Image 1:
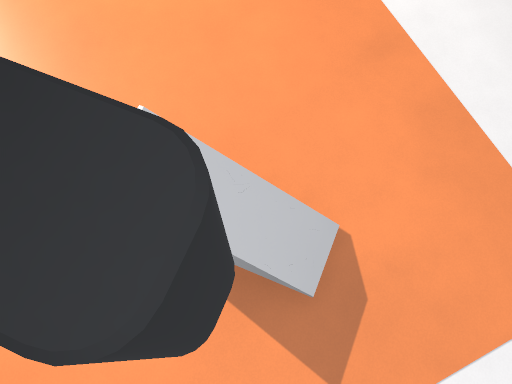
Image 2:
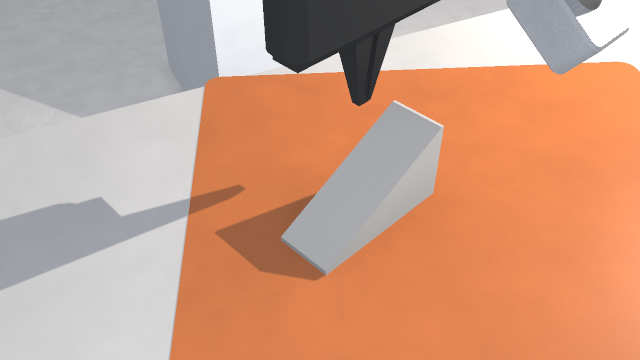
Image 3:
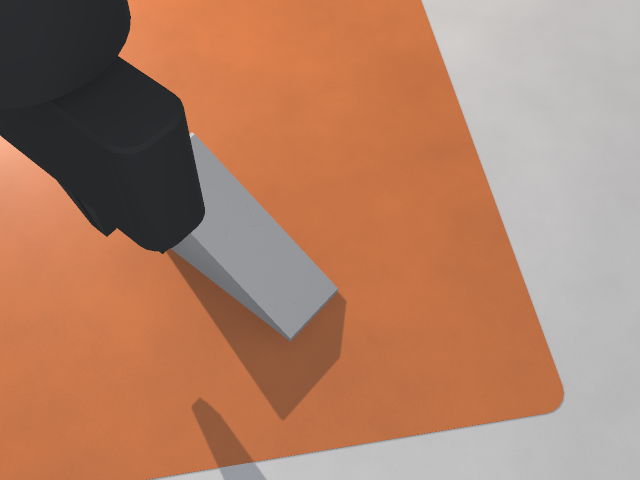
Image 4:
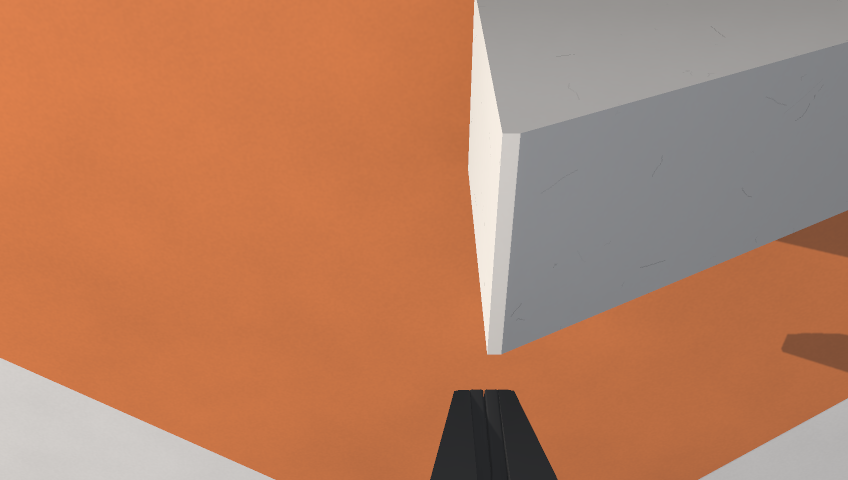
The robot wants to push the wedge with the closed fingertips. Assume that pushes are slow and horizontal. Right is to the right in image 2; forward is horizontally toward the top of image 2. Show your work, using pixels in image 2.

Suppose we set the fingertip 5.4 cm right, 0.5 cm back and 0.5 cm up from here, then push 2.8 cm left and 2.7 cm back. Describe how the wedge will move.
Center of mass: (377, 182)
Path: (453, 99) to (411, 127)
The line of the push goes through the center of mass.
That leaves almost no lever to turn it.
Answer: It slides along with almost no turn.
